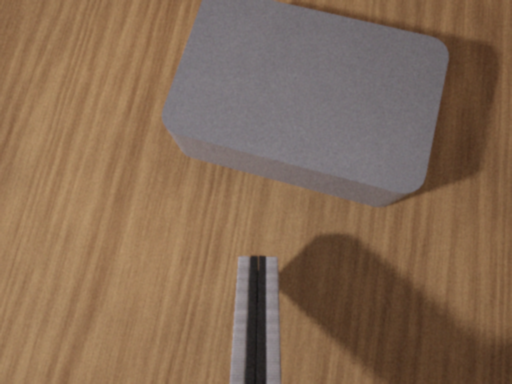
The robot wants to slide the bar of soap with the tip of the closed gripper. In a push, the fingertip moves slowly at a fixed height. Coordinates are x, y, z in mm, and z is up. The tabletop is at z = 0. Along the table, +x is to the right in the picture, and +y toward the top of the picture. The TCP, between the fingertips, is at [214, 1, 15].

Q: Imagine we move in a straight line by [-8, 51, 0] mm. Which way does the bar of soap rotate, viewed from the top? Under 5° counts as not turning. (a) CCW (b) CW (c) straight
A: b

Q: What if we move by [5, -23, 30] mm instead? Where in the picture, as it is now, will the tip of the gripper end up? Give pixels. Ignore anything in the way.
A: [281, 381]

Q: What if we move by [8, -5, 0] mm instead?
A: [285, 289]
